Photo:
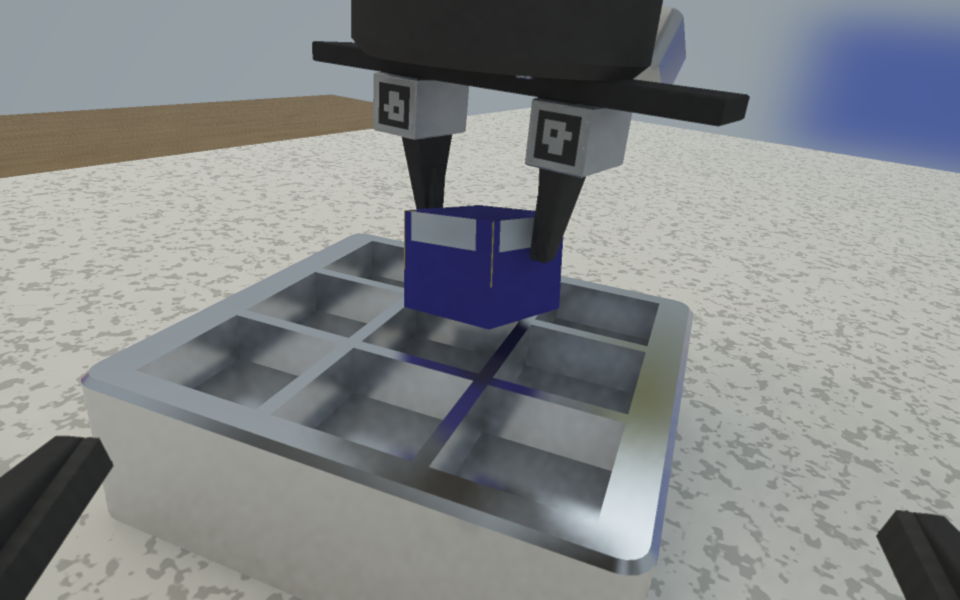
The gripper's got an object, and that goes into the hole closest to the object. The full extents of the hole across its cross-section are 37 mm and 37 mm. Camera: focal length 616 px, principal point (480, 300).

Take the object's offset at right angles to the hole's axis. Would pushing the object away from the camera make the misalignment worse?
Yes
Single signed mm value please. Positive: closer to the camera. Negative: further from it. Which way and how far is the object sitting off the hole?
-8.6
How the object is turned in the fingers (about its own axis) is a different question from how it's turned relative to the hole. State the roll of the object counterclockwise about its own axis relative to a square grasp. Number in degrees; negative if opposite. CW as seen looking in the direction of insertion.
-7
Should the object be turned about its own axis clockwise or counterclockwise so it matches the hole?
Counterclockwise
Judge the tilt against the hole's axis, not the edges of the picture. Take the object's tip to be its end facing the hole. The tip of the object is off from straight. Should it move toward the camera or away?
away
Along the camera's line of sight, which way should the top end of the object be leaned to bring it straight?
Toward the camera
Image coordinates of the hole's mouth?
(444, 330)
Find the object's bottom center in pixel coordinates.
(482, 307)
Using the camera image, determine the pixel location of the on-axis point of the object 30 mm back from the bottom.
(485, 213)
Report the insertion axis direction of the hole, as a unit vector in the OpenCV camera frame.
[-0.09, 0.91, 0.41]
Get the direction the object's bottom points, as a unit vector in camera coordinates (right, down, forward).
[-0.03, 0.97, 0.24]
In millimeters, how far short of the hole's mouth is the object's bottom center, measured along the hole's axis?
4.9 mm
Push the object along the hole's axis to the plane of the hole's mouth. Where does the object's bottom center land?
(480, 321)
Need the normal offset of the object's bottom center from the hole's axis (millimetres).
14.2 mm
